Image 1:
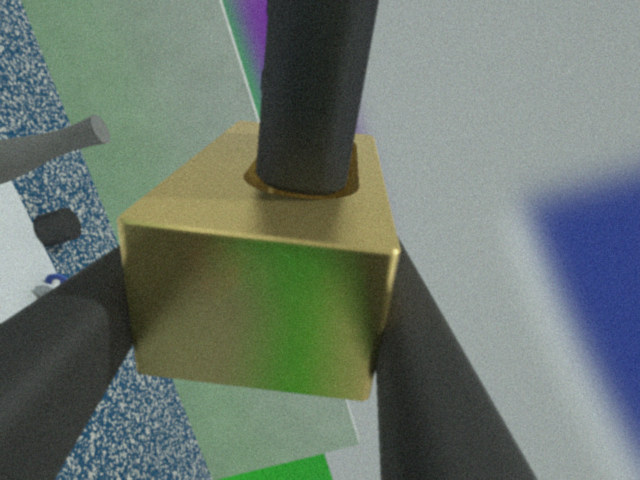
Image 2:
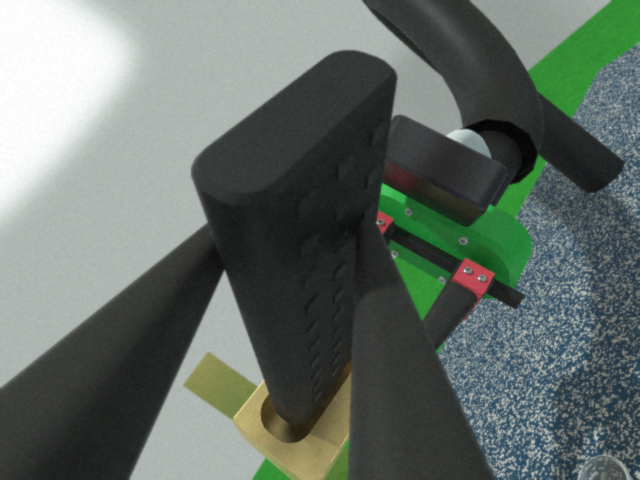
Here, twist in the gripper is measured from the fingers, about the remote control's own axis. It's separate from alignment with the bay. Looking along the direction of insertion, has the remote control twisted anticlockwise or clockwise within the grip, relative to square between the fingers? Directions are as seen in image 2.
clockwise

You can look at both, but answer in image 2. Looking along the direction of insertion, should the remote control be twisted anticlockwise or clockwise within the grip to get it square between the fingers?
anticlockwise

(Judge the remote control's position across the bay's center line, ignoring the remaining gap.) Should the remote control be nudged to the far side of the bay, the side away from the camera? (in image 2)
No

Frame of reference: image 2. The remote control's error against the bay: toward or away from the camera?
Away

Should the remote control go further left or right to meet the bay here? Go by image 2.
left

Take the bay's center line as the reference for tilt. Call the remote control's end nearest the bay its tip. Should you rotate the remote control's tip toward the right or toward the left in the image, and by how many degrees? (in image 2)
Toward the left, 2°

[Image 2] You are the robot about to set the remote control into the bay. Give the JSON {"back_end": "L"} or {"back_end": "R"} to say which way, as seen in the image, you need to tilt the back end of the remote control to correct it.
{"back_end": "R"}
